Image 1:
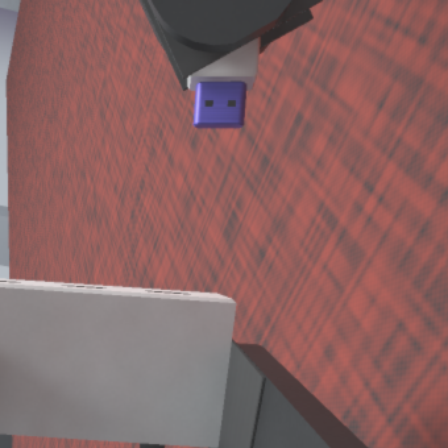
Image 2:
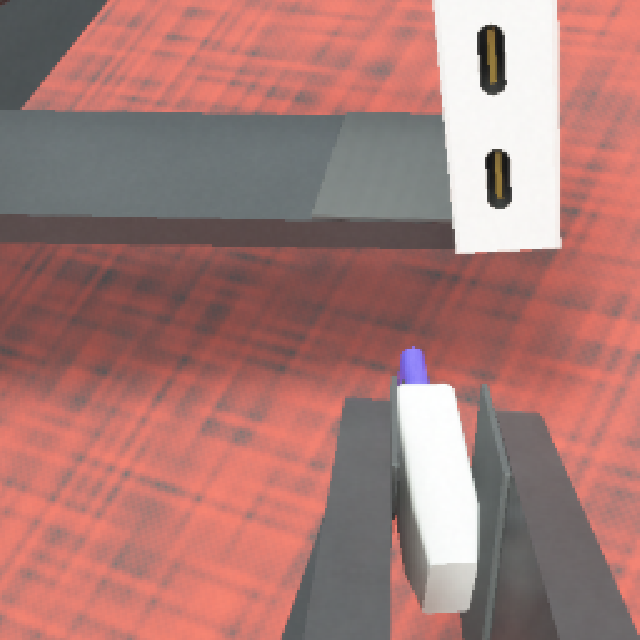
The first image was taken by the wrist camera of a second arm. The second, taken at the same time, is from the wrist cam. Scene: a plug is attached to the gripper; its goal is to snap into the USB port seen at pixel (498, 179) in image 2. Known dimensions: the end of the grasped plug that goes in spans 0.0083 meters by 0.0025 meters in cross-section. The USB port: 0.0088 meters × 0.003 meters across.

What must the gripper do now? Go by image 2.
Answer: Tilt the plug's tail end 9.8° to the left, pivoting on its tip. Turn it 10.7° anticlockwise, as seen from its tail end. Move the plug 9.6 mm to the right and 4.7 mm nearer to the camera. Then slide it straight in.
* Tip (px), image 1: (218, 126)
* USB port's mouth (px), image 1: (168, 292)
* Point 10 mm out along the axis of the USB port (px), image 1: (173, 238)
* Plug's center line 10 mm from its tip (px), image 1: (222, 65)
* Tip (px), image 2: (409, 374)
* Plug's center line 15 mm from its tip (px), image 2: (428, 474)
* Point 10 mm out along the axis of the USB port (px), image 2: (498, 233)
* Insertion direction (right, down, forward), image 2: [0.06, -0.78, 0.62]
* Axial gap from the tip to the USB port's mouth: 28.7 mm
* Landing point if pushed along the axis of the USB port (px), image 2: (419, 209)
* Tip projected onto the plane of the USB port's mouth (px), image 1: (198, 298)
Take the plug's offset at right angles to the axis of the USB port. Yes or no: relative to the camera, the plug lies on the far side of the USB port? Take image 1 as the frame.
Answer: No
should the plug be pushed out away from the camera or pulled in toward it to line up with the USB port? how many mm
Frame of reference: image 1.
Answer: pushed out away from the camera, 9.1 mm
